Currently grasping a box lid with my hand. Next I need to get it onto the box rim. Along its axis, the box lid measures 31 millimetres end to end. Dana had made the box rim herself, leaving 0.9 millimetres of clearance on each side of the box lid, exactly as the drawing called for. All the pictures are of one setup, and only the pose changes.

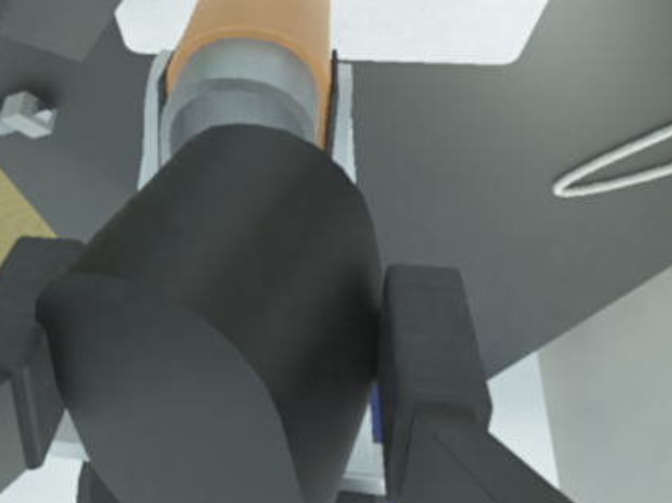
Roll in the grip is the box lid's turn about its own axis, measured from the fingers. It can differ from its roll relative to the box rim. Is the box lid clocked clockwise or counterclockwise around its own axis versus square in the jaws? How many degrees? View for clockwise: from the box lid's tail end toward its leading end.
counterclockwise, 14.2°
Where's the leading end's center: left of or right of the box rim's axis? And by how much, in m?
right, 0.0089 m
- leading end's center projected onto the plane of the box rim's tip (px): (287, 183)
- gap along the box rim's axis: 0.0170 m

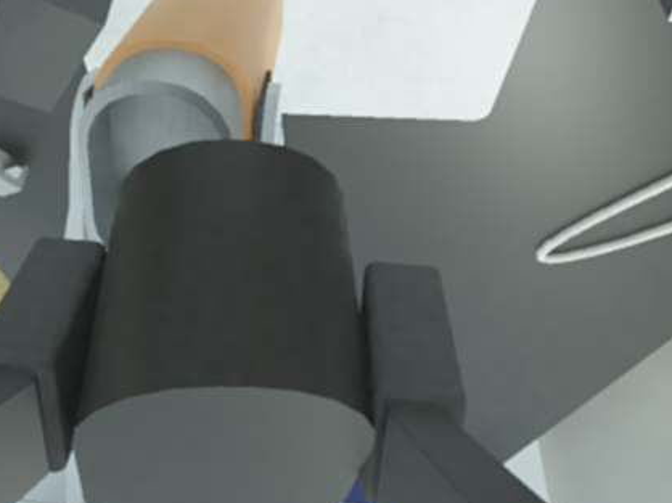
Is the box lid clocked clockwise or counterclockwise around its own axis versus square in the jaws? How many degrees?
clockwise, 6.1°
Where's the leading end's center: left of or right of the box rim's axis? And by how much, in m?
right, 0.0137 m
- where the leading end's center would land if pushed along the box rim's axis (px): (239, 187)
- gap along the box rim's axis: 0.0143 m

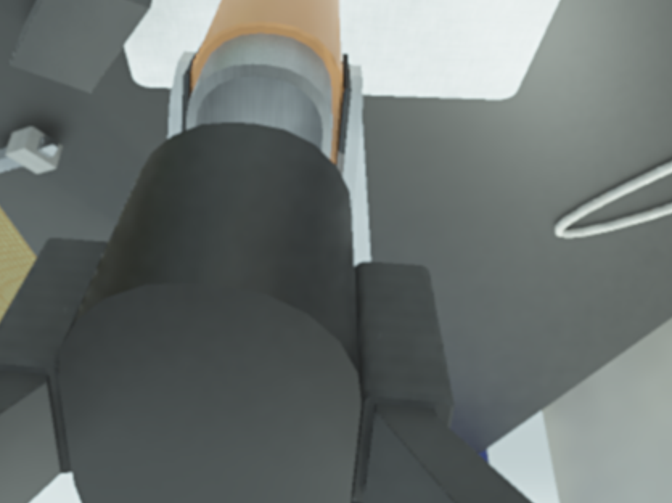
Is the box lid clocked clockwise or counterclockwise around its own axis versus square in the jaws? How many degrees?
0.0°
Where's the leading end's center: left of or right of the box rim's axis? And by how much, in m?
0.0000 m
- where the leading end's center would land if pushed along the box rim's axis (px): (258, 163)
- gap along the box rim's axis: 0.0246 m

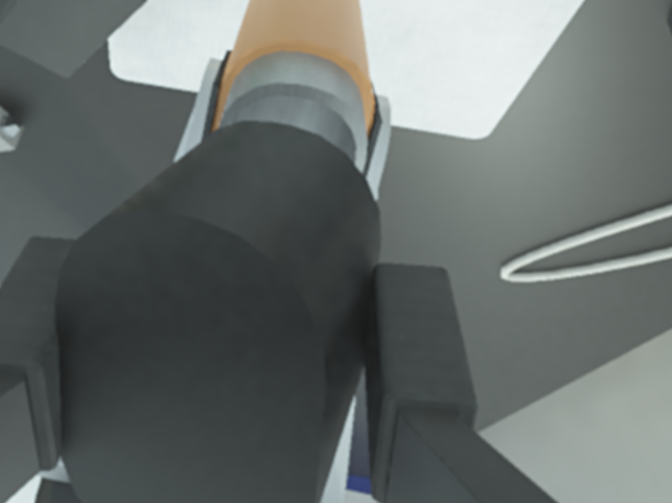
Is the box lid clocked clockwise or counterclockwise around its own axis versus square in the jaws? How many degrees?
clockwise, 1.3°
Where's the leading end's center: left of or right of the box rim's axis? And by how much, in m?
left, 0.0004 m
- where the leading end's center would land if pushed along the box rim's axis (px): (280, 188)
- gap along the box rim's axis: 0.0208 m

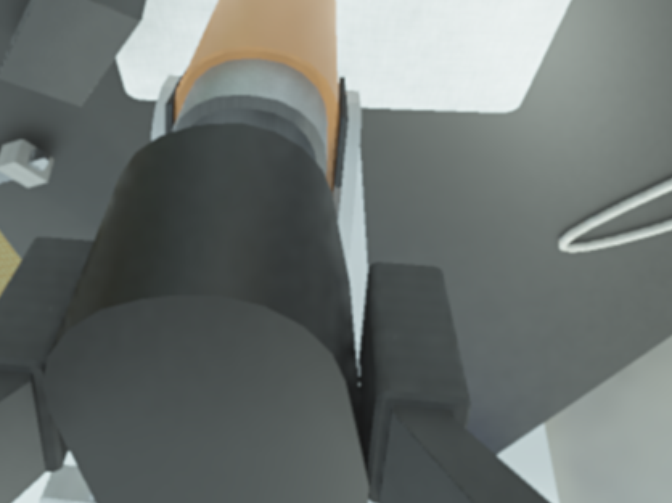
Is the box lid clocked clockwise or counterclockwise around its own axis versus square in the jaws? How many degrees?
counterclockwise, 12.7°
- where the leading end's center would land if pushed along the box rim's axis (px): (246, 200)
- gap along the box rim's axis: 0.0130 m

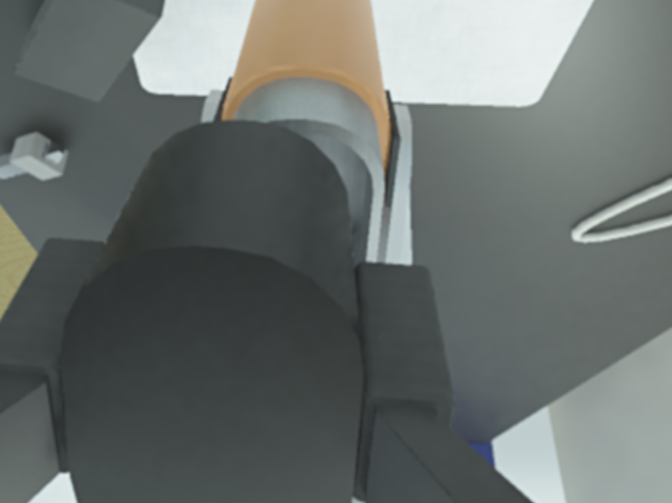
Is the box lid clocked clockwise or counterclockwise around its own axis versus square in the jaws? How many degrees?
0.0°
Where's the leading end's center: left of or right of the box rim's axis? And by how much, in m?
left, 0.0088 m
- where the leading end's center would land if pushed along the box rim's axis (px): (247, 217)
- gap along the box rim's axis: 0.0098 m

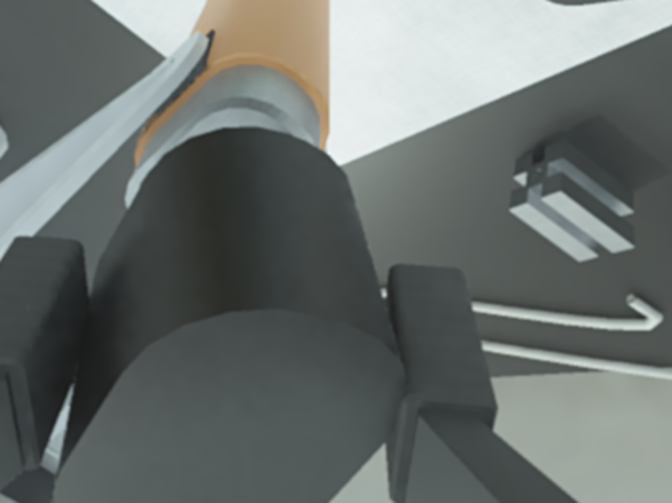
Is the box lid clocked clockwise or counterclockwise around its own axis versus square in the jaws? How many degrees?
clockwise, 27.2°
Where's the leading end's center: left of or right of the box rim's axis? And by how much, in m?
right, 0.0029 m
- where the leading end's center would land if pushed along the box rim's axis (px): (241, 160)
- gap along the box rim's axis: 0.0242 m

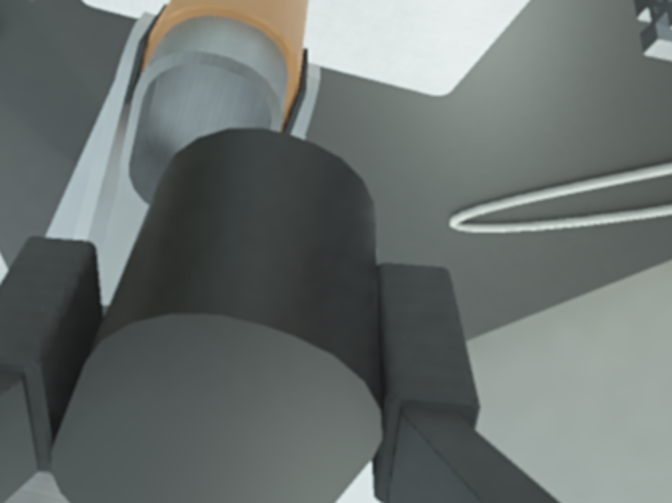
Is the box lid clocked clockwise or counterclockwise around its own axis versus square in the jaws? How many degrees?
clockwise, 19.7°
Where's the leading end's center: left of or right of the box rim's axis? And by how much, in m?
right, 0.0122 m
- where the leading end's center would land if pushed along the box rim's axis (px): (262, 159)
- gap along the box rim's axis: 0.0224 m
